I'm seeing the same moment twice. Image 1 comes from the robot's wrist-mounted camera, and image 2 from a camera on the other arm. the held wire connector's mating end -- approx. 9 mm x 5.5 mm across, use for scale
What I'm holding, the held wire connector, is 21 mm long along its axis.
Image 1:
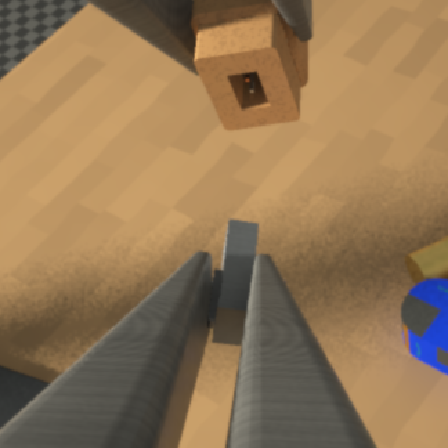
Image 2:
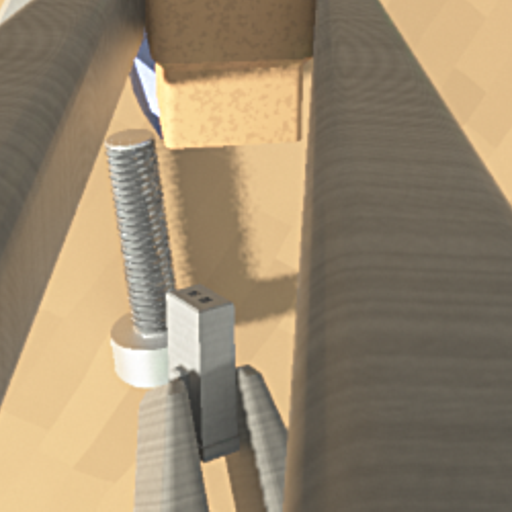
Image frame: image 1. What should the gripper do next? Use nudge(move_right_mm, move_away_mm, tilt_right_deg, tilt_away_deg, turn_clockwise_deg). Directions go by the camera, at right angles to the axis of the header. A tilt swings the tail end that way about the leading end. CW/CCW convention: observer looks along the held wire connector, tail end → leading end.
nudge(-0.3, -8.6, 1, 6, -24)

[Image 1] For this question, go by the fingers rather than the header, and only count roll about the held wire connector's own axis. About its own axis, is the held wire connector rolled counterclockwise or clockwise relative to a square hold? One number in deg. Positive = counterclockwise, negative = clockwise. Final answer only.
-8
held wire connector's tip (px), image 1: (240, 236)
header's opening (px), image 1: (249, 91)
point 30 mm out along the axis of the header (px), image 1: (240, 212)
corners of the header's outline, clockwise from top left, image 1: (226, 75), (256, 71), (270, 106), (241, 110)
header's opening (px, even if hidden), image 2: (226, 116)
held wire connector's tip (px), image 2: (199, 296)
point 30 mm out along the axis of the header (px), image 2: (225, 331)
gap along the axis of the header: 29 mm
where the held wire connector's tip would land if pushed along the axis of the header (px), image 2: (198, 96)
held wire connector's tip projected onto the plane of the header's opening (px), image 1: (248, 122)

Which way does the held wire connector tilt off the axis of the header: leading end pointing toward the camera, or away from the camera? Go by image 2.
away

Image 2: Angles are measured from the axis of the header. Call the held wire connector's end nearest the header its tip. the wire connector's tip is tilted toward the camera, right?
no
